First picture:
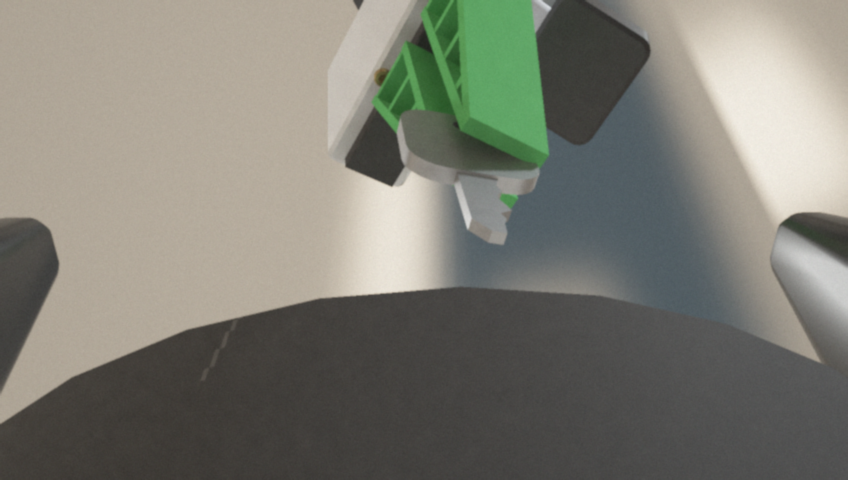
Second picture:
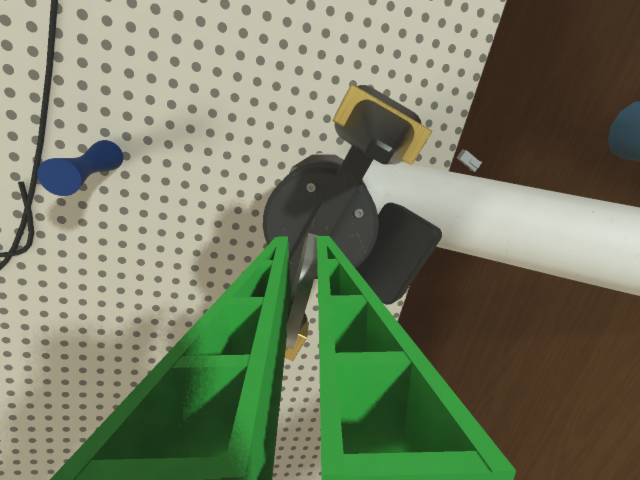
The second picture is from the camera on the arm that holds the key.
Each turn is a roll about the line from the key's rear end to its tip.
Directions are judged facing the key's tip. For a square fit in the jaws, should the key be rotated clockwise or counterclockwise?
Clockwise
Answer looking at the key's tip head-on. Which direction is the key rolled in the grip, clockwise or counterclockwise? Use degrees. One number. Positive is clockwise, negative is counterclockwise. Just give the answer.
-16
